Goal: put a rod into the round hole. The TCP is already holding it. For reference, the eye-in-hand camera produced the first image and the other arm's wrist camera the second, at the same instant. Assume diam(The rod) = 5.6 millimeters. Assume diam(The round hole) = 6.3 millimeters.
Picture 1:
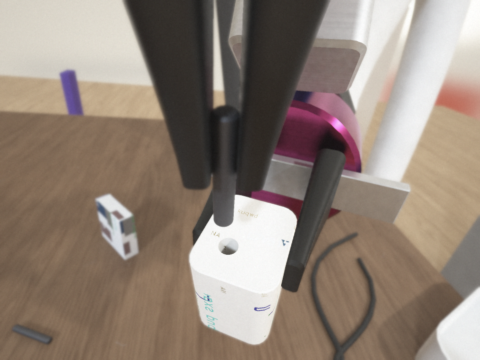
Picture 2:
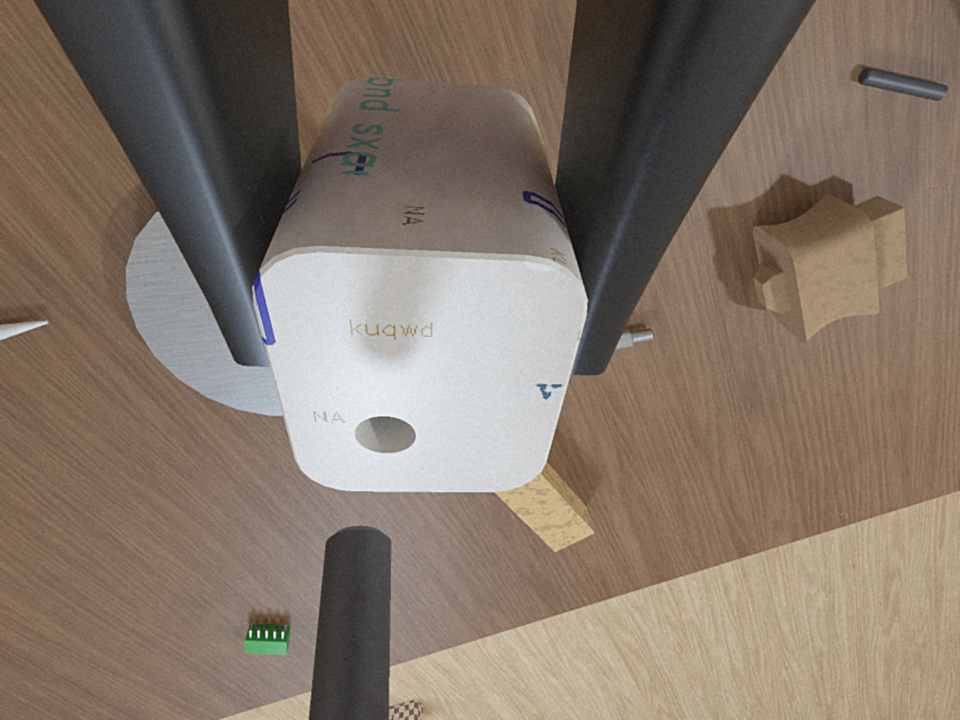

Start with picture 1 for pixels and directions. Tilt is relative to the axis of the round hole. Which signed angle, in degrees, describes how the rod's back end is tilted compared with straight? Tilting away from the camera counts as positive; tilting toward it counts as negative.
-4°

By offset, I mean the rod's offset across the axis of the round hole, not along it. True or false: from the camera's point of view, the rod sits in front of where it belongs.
False

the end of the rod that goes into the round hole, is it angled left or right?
left

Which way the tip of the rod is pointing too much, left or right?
It points too much to the left.
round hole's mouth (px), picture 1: [228, 246]
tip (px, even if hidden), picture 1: [223, 220]
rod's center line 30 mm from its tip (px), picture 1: [224, 129]
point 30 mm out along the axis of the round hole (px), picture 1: [226, 168]
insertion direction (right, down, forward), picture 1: [-0.01, 0.75, 0.66]
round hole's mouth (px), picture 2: [385, 435]
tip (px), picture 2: [359, 536]
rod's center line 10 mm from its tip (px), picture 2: [352, 663]
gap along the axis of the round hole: 11.2 mm
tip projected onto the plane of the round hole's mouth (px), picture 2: [372, 434]
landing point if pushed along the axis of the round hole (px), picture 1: [224, 244]
